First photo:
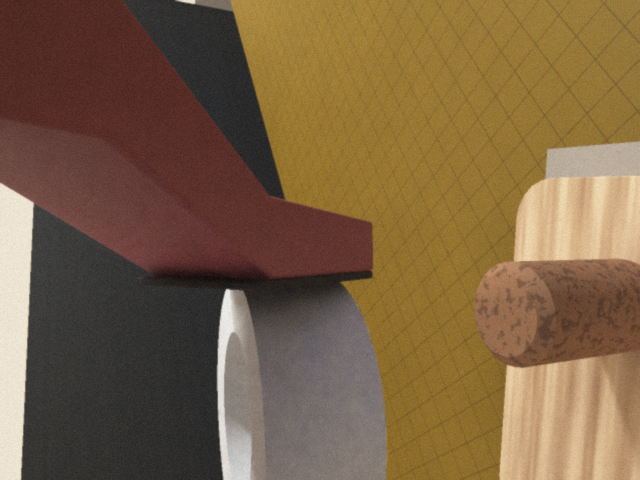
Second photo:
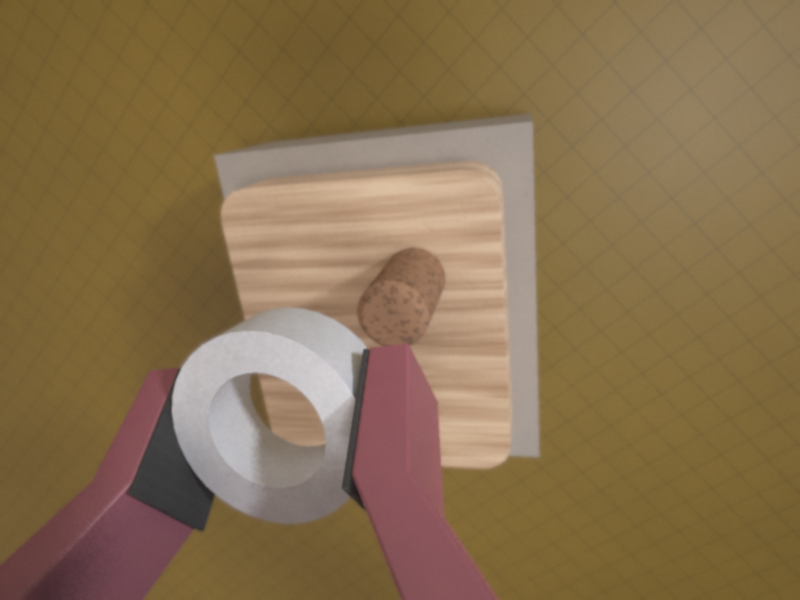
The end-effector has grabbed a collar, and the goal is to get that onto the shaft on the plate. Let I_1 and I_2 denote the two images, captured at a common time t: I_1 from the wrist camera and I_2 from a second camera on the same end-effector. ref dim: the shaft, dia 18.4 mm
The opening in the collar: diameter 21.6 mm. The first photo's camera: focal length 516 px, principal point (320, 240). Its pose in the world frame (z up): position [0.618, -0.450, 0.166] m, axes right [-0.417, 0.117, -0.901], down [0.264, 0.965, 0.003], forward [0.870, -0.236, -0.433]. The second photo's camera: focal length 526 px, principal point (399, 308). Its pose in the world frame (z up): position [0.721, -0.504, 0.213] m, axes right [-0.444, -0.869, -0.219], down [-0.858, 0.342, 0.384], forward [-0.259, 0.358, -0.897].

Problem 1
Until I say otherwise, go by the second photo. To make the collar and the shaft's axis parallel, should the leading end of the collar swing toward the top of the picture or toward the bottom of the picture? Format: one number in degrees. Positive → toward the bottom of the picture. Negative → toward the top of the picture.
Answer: -7

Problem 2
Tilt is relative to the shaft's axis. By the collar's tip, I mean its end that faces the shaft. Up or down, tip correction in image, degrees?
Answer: Up 7°

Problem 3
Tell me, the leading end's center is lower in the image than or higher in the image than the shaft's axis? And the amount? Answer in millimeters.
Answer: Lower, 3 mm

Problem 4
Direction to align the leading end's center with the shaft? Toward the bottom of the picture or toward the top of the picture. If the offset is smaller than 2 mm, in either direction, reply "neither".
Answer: Up

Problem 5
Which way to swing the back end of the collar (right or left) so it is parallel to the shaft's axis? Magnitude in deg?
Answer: Right, 1°

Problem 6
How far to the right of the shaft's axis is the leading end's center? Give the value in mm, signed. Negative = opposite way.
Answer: -10

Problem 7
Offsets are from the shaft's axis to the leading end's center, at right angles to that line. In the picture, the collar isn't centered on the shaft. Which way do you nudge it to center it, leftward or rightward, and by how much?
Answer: Rightward, 10 mm
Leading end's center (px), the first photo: (332, 401)
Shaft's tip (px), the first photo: (503, 314)
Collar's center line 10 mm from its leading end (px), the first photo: (264, 409)
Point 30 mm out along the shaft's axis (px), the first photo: (352, 328)
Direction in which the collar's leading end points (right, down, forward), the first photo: [0.95, 0.00, 0.32]
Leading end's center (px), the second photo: (300, 396)
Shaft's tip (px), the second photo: (390, 318)
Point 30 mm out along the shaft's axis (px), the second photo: (354, 381)
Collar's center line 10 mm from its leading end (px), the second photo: (276, 420)
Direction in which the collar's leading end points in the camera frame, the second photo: [0.24, -0.27, 0.93]
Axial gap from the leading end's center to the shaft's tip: 34 mm
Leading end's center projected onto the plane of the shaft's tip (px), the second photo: (352, 325)
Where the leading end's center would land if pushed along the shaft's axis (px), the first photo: (505, 374)
